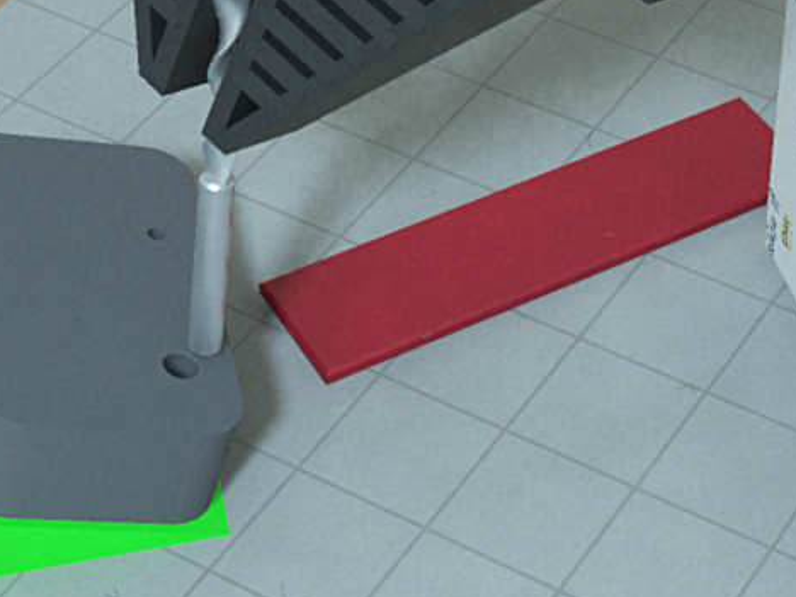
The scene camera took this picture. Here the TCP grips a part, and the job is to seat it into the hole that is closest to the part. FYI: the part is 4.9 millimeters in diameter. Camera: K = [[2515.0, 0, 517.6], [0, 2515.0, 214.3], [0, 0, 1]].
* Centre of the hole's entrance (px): [181, 365]
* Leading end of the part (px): [204, 346]
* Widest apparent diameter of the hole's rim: 37 px
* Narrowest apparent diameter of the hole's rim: 24 px
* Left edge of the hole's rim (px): [163, 359]
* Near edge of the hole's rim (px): [177, 376]
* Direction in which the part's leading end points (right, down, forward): [-0.13, 0.78, 0.62]
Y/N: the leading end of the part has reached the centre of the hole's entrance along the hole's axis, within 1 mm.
Yes
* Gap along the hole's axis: 0.5 mm
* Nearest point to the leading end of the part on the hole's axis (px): [182, 362]
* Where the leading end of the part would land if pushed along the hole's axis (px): [203, 348]
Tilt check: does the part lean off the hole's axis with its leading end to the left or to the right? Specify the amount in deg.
Right, 10°
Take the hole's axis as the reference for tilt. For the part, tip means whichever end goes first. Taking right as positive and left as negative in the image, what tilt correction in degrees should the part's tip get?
-10°
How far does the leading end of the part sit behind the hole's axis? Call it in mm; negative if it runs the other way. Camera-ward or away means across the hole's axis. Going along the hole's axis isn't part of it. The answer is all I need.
4.7
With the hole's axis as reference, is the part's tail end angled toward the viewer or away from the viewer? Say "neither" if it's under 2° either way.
neither
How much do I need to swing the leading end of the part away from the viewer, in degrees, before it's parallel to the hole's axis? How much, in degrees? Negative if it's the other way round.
-1
